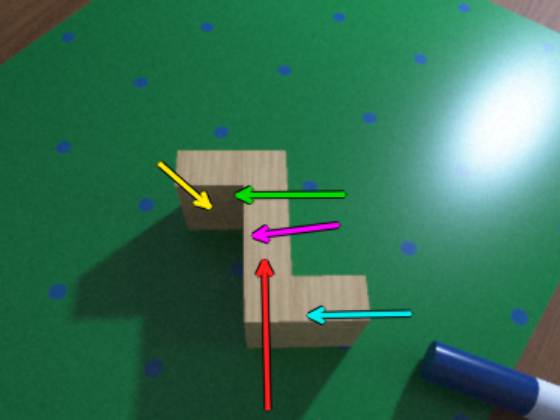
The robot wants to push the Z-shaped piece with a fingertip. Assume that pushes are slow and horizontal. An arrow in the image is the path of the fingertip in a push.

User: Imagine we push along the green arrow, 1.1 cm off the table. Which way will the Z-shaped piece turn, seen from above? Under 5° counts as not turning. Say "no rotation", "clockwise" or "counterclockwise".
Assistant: counterclockwise
